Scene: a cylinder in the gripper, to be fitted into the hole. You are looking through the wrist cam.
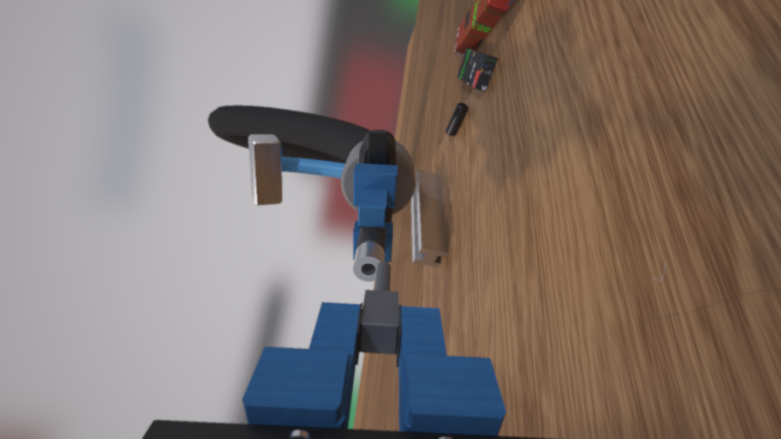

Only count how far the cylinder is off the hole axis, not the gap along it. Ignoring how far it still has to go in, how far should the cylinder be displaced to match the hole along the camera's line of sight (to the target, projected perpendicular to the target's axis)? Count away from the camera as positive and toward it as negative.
+10.4 mm

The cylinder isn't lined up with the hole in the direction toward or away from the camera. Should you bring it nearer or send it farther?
Farther

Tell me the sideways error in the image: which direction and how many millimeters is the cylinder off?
Right, 7.7 mm

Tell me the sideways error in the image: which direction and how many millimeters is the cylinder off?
Right, 7.7 mm

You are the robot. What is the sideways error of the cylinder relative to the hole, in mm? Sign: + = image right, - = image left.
+7.7 mm

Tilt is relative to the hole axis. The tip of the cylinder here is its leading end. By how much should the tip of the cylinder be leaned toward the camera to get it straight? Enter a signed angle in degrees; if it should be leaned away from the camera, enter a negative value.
6°

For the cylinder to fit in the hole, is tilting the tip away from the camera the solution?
No

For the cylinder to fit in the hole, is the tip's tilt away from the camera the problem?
Yes
